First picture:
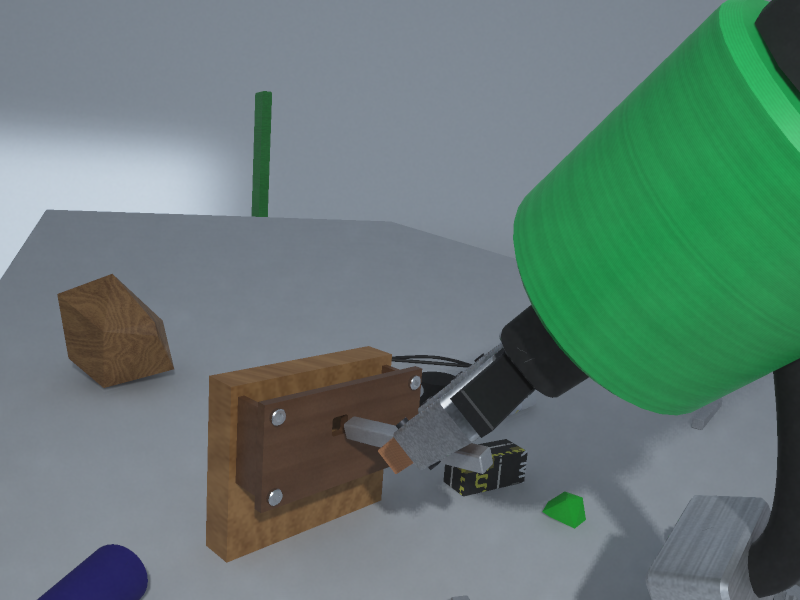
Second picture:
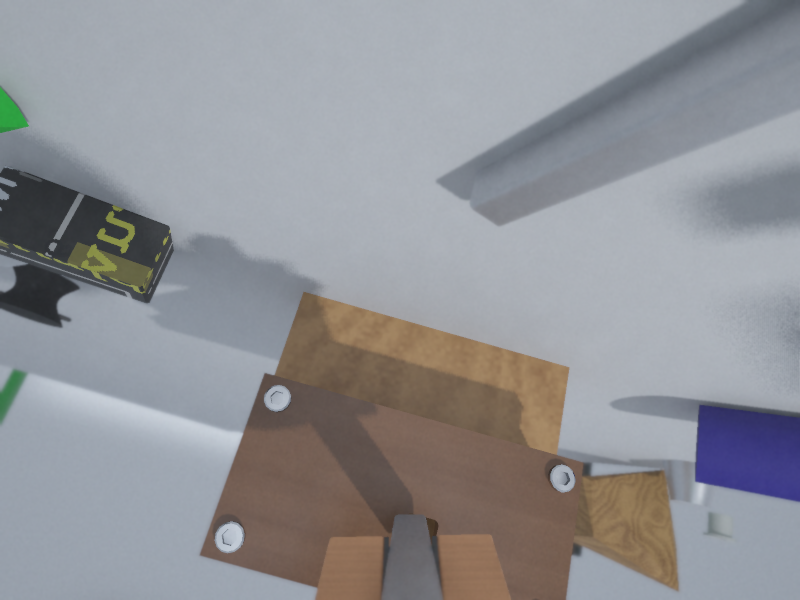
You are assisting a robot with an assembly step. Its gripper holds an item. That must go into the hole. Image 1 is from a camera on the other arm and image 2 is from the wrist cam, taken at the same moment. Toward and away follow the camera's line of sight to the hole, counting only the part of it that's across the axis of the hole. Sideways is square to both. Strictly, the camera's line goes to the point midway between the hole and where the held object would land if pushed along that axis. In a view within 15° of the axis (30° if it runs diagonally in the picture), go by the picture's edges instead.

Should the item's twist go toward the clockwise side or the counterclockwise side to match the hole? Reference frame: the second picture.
clockwise

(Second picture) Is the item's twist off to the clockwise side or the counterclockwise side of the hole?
counterclockwise

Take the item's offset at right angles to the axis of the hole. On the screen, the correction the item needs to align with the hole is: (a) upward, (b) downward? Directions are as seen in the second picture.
(b) downward

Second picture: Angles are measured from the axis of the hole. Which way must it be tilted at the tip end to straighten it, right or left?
left

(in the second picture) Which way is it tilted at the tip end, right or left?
right

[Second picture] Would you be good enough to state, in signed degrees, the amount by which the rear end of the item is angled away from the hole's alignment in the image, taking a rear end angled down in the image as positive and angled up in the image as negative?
+5°

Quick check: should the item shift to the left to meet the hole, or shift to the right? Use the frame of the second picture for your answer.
It should shift to the right.

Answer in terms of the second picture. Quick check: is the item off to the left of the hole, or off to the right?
It's off to the left.
